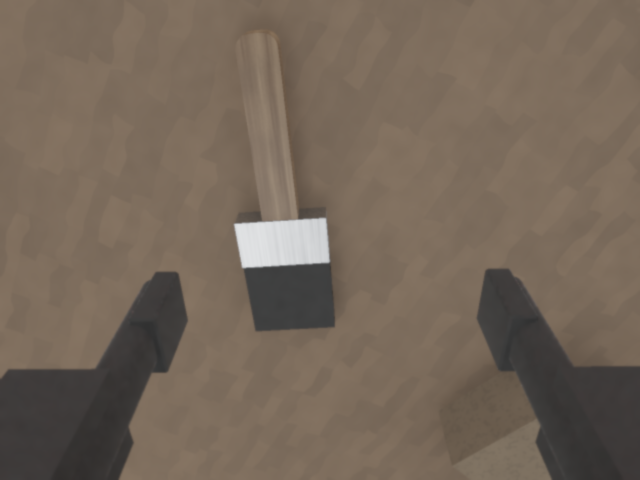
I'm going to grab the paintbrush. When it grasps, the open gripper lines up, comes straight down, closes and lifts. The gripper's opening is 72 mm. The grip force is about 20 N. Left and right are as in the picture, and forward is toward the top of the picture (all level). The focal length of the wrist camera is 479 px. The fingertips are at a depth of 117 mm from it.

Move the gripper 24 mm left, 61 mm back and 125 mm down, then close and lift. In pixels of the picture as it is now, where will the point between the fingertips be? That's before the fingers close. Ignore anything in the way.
(283, 246)

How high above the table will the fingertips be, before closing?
6 mm

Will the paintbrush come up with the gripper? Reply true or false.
true

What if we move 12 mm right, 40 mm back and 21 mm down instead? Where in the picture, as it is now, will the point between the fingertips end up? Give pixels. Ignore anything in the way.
(367, 357)
